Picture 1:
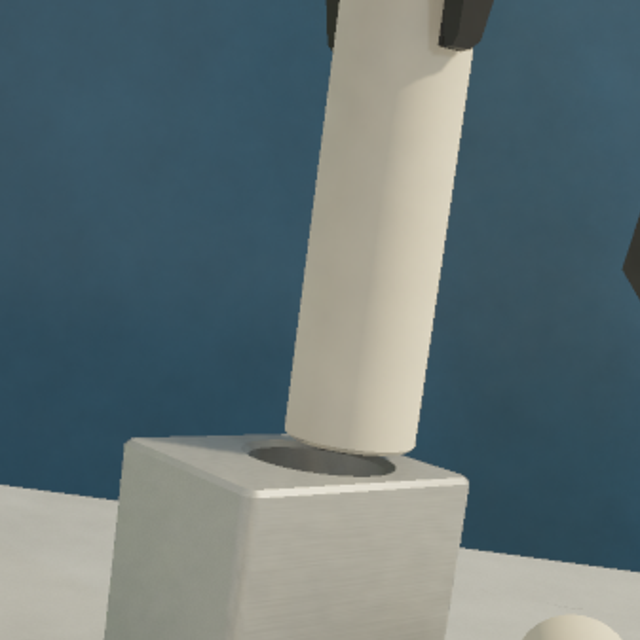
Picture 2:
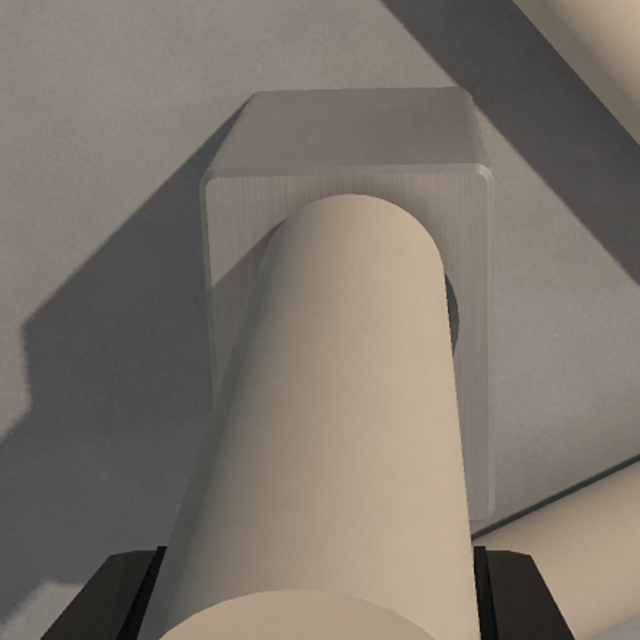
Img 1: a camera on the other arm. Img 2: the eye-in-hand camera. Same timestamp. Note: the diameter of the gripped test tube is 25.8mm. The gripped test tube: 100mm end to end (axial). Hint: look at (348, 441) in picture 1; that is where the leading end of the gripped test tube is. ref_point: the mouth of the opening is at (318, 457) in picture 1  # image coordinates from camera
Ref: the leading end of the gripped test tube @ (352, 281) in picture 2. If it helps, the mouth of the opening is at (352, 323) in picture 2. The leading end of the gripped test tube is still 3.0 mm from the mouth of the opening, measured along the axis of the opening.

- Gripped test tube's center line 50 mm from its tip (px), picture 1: (383, 189)
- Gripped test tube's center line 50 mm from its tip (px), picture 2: (335, 435)
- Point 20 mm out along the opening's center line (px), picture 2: (347, 377)
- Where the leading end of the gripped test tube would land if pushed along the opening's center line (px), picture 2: (353, 275)
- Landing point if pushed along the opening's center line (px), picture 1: (346, 456)
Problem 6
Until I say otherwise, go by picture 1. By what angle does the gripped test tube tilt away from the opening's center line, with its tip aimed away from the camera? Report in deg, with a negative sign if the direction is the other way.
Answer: 0
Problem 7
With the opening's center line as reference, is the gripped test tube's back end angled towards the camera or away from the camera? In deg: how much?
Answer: 0°
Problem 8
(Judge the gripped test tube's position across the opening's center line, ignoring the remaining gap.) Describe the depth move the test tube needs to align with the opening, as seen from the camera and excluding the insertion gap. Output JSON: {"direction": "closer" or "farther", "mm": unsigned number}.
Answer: {"direction": "closer", "mm": 4.8}
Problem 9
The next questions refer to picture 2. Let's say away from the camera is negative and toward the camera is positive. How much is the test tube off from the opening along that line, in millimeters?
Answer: +7.2 mm
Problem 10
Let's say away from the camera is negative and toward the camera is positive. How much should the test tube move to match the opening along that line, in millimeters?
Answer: -7.2 mm
